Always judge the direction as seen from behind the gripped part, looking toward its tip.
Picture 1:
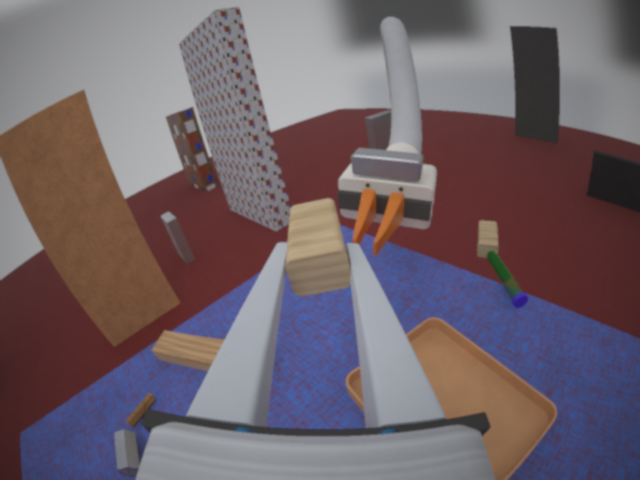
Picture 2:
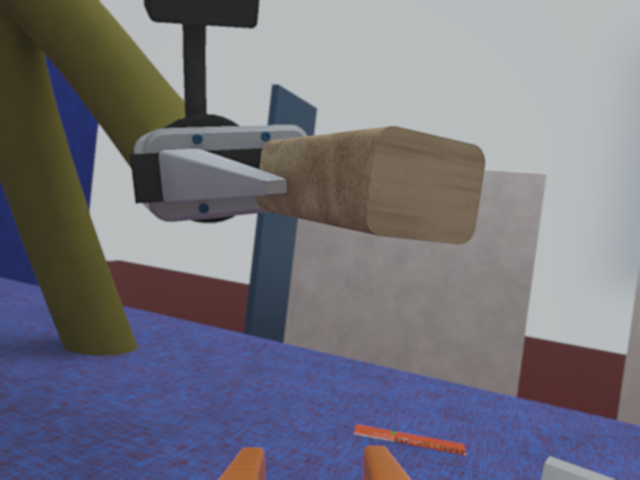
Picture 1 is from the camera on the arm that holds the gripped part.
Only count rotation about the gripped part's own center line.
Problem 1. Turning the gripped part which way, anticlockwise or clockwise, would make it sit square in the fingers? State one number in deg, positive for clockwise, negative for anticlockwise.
12
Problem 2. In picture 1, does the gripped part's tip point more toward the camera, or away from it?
away
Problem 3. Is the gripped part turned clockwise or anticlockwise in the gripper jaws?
anticlockwise
